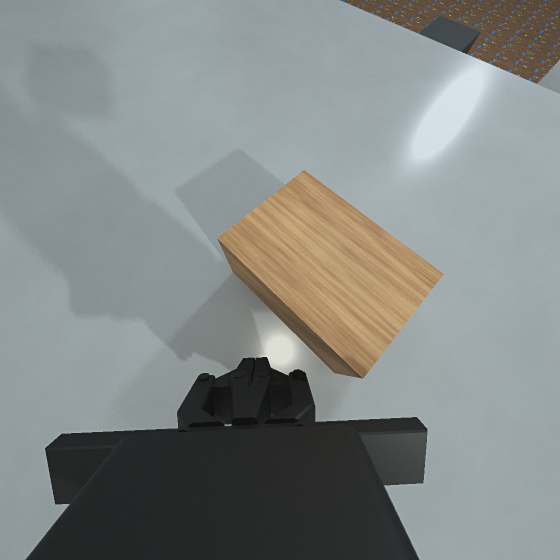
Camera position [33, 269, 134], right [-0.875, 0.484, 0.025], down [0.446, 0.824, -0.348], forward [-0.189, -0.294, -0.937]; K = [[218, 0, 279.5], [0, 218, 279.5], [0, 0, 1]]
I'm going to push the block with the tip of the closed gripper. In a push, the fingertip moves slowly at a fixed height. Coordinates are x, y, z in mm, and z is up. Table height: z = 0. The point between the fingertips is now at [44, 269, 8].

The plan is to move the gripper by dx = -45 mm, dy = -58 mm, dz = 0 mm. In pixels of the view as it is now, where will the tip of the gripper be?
[277, 250]

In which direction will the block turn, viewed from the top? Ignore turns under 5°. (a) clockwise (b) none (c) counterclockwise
a

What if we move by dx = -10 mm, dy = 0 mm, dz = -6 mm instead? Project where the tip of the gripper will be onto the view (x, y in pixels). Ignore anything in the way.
[272, 362]

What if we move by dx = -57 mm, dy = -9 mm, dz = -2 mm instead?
[334, 308]
